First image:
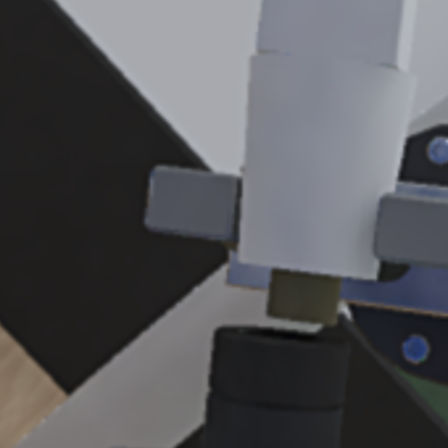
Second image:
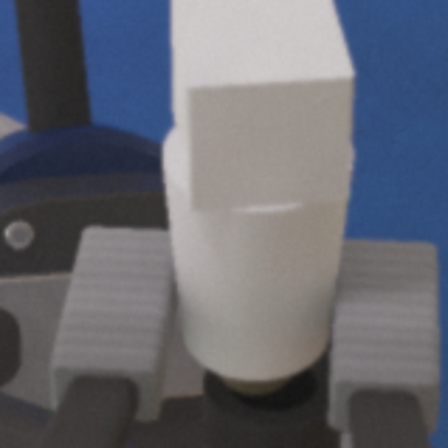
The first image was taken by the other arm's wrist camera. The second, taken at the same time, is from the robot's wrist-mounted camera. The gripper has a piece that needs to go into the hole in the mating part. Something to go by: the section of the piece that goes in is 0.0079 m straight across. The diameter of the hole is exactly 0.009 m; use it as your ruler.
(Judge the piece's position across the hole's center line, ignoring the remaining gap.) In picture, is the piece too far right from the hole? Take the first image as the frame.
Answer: Yes

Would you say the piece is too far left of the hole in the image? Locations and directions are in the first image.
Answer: No

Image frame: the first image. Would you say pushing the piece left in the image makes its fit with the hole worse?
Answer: No

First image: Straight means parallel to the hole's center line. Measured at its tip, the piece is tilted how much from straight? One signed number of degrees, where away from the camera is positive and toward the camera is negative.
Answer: -3°
